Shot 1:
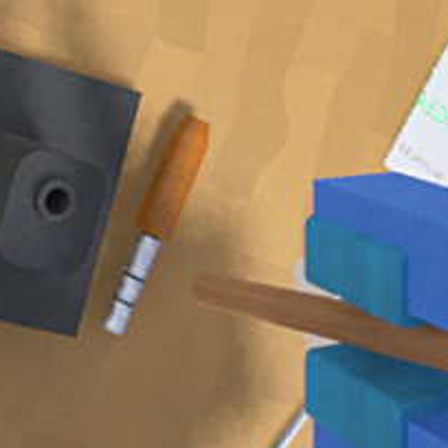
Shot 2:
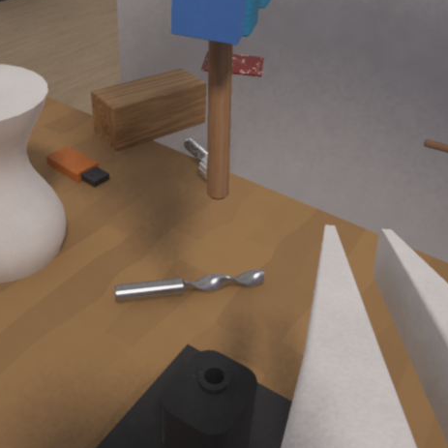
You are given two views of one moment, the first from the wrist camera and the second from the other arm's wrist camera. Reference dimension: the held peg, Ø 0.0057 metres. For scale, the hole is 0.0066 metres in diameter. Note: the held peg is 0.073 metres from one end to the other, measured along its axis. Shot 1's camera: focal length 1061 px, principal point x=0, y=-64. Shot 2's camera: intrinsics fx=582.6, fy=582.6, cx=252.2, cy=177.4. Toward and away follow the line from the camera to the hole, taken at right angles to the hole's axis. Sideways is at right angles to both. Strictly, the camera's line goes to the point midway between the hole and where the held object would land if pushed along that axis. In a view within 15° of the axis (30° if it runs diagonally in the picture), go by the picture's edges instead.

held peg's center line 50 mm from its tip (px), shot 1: x=365, y=326
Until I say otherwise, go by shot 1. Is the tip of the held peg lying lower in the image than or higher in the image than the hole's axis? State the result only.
lower
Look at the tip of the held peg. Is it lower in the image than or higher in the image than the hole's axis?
lower
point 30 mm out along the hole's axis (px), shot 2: x=218, y=312
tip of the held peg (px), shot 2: x=217, y=196
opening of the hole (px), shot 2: x=214, y=375
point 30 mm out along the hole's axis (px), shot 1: x=110, y=228
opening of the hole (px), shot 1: x=57, y=201
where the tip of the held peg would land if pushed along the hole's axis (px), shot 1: x=49, y=204
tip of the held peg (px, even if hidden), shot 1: x=204, y=288
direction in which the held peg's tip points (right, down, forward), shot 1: [-0.25, 0.21, 0.94]
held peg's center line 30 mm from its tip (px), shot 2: x=219, y=83
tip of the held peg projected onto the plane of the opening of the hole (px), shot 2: x=207, y=375
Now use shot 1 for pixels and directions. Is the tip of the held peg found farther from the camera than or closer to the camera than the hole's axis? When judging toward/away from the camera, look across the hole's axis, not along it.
closer
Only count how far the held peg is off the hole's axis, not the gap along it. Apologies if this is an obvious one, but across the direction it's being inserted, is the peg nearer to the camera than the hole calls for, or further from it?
nearer
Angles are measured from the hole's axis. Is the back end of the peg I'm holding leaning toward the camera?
Yes.
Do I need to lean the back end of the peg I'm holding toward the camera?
No.
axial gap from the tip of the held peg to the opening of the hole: 73.7 mm
